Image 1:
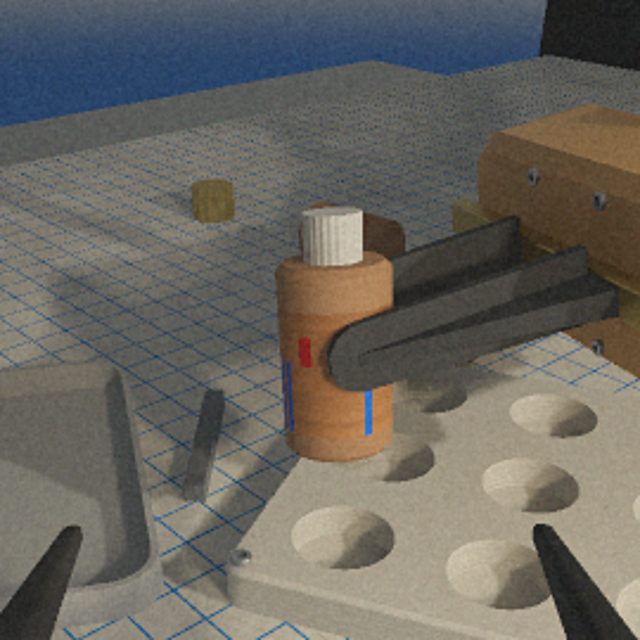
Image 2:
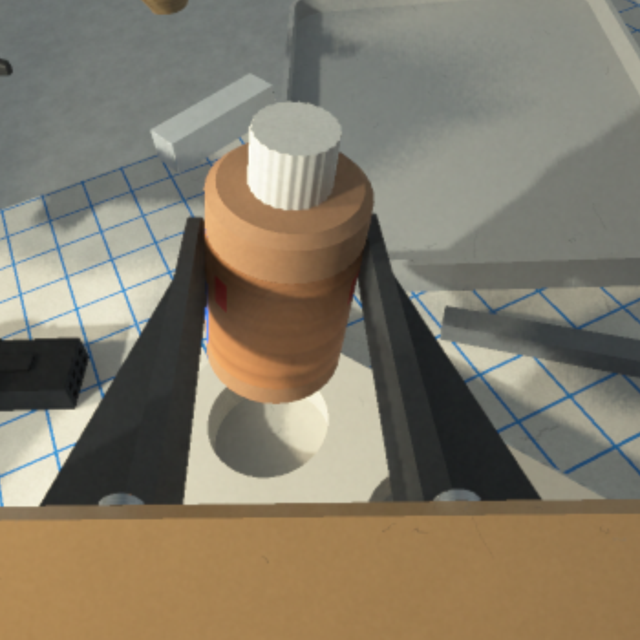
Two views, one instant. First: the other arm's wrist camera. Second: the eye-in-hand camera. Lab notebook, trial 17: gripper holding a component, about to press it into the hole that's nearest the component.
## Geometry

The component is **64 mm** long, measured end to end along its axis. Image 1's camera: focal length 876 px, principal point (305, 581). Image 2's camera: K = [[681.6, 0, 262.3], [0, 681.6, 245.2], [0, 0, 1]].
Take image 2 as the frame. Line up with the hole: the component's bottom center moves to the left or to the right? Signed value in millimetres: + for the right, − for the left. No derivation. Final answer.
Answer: -5.1
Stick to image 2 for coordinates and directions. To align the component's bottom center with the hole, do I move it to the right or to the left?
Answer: left
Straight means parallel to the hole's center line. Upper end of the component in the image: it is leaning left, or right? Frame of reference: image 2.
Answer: right
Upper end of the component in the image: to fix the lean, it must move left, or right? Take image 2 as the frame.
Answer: left
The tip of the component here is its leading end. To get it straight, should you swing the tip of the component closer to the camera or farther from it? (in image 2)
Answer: closer
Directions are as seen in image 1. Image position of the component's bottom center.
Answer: (339, 444)
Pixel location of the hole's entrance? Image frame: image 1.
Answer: (343, 536)
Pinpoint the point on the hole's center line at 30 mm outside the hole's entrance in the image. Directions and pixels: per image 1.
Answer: (346, 455)
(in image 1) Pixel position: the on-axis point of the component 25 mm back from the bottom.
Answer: (336, 361)
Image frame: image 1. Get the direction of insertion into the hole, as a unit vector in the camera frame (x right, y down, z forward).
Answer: [0.00, 0.76, 0.65]
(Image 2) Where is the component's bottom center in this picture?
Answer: (272, 350)
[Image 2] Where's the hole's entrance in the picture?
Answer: (267, 420)
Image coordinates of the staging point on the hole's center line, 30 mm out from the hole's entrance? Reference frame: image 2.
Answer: (251, 355)
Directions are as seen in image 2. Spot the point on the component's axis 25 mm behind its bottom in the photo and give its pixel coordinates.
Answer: (280, 280)
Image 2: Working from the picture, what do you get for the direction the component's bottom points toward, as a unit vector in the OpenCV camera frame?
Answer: [-0.05, 0.70, 0.71]
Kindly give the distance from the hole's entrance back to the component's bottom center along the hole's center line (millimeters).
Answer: 30.8
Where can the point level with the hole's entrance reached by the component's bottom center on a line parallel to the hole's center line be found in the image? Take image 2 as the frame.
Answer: (286, 417)
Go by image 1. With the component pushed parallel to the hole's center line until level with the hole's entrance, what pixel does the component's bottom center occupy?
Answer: (336, 527)
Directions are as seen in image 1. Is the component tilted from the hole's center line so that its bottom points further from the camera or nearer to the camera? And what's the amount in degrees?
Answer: 10° nearer
